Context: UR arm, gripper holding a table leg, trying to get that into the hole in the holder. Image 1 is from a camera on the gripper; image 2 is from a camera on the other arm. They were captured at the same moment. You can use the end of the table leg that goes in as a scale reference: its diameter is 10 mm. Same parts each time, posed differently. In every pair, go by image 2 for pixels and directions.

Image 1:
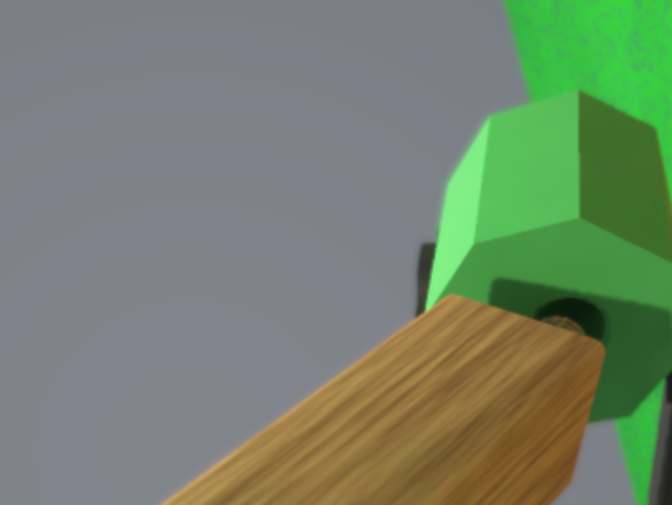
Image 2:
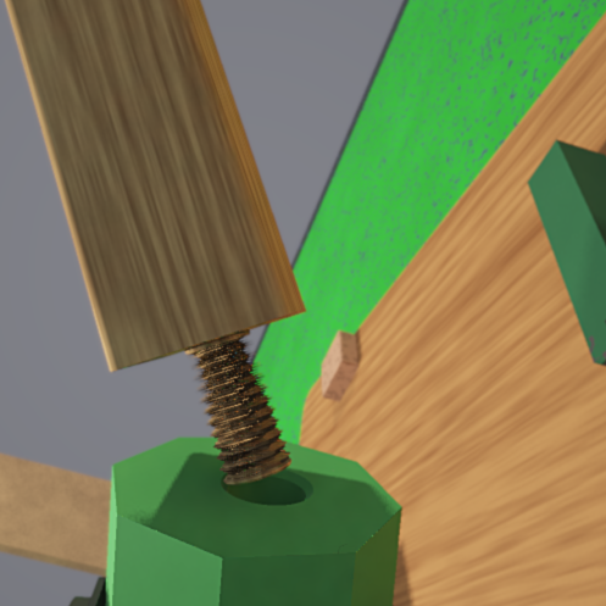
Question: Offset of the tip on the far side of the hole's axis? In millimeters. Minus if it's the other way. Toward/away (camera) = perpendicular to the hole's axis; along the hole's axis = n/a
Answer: -1.3
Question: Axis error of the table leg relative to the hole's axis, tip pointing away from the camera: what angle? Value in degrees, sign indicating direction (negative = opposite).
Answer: -11
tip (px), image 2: [259, 473]
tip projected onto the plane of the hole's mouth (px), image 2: [257, 487]
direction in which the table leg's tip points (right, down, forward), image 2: [0.30, 0.95, -0.11]
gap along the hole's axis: 2.1 mm

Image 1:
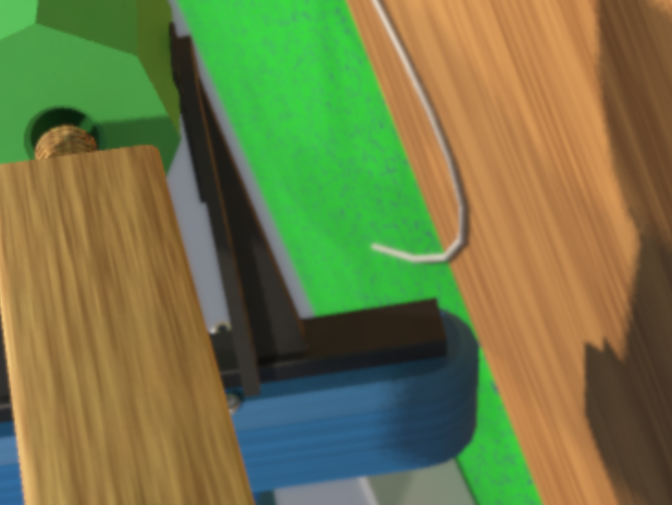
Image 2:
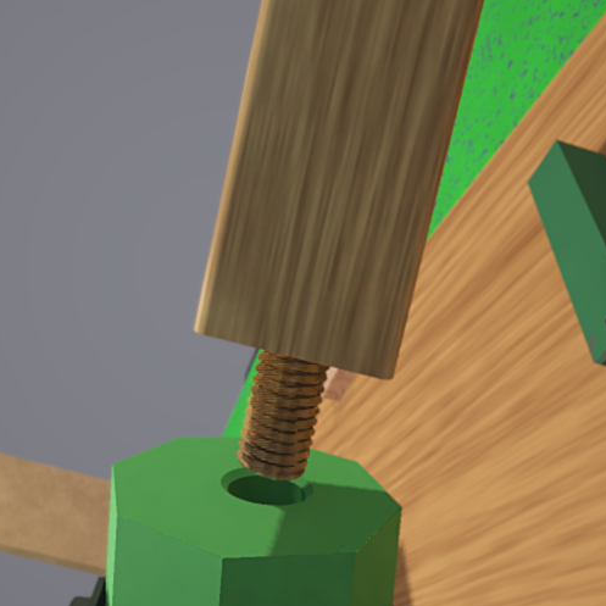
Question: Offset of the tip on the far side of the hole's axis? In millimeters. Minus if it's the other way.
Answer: 0.1
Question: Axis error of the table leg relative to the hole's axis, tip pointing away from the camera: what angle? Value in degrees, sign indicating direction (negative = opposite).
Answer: 4
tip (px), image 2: [270, 463]
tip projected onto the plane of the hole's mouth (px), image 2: [269, 484]
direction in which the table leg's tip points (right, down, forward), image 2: [-0.19, 0.96, 0.18]
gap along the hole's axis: 3.0 mm
